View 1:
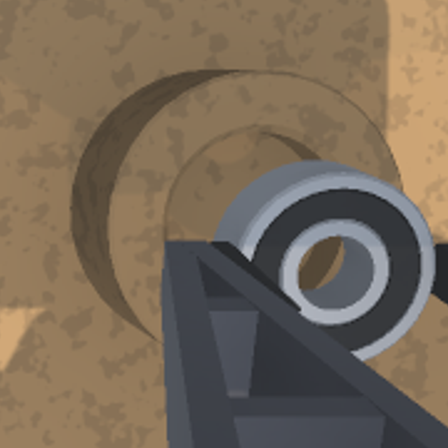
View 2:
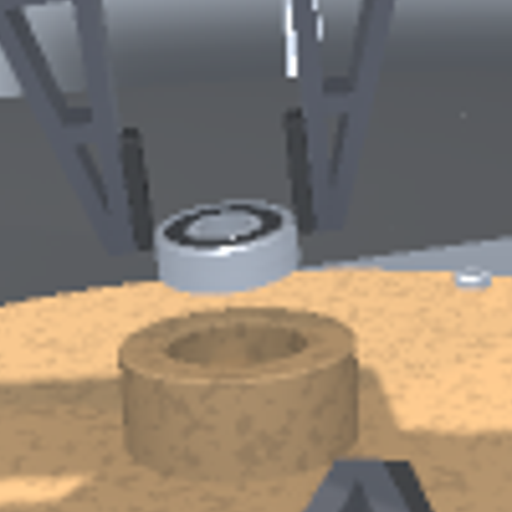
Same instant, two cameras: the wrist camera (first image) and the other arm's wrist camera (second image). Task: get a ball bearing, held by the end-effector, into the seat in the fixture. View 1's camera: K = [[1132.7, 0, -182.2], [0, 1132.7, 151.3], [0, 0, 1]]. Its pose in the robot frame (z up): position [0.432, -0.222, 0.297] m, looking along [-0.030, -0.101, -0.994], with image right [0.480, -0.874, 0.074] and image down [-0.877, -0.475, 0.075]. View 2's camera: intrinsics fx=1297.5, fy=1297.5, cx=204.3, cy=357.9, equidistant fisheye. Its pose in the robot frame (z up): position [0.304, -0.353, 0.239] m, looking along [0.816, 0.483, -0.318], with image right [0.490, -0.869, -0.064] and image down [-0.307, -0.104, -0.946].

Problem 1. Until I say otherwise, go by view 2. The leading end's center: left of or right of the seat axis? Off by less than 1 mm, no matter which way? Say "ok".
ok
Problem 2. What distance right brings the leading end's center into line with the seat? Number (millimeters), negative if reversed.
0.4
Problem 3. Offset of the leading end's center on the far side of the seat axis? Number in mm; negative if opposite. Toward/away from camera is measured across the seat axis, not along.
-1.4
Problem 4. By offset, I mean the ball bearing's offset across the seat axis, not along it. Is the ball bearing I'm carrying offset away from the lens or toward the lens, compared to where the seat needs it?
It's offset toward the lens.
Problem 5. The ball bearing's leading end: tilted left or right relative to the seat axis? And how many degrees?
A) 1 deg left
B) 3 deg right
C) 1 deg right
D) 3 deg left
B
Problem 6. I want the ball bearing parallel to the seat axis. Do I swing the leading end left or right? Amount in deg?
Left, 3 deg
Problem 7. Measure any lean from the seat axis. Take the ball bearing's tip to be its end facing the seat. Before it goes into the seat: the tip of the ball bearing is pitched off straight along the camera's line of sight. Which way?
Away from the lens
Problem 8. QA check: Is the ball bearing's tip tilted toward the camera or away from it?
The tip is tilted 7° away from the camera.
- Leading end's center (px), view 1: (307, 255)
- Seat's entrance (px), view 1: (260, 224)
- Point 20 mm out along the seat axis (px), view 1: (371, 257)
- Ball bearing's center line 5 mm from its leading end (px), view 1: (332, 271)
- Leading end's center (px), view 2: (229, 266)
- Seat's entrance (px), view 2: (236, 340)
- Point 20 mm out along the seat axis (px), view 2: (227, 188)
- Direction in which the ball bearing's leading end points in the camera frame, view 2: [0.12, 0.90, 0.42]
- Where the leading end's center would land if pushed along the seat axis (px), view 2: (233, 344)
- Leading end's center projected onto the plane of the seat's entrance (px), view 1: (255, 238)
